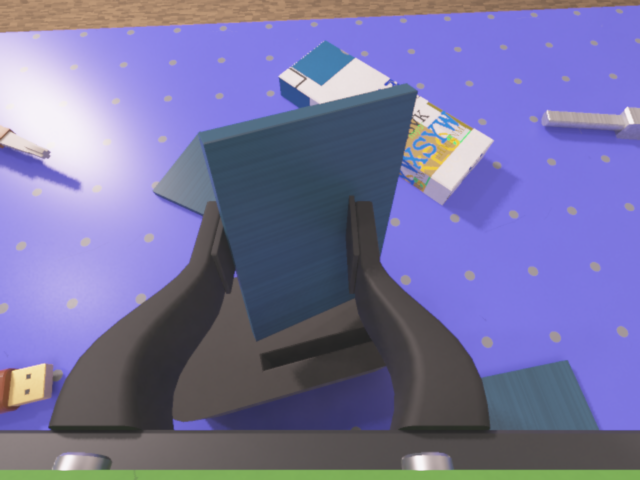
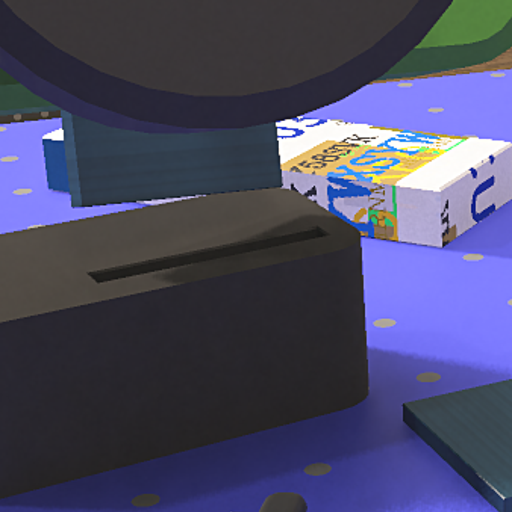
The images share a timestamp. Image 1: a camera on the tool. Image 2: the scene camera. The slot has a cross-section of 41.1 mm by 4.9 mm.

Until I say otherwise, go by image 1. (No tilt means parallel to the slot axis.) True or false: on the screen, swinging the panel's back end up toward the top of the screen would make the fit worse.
True
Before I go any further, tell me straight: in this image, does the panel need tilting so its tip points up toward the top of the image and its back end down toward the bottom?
Yes
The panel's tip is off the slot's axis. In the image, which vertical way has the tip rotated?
Down
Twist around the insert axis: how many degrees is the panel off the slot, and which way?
12°, counterclockwise
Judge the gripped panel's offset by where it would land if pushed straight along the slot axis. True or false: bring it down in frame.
True
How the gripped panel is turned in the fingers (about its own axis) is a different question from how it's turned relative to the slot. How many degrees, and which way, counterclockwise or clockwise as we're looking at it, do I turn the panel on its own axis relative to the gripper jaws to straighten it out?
27 degrees clockwise
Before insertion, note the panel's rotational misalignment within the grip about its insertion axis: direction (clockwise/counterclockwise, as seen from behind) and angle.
Counterclockwise, 27°
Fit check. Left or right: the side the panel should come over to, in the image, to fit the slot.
Right
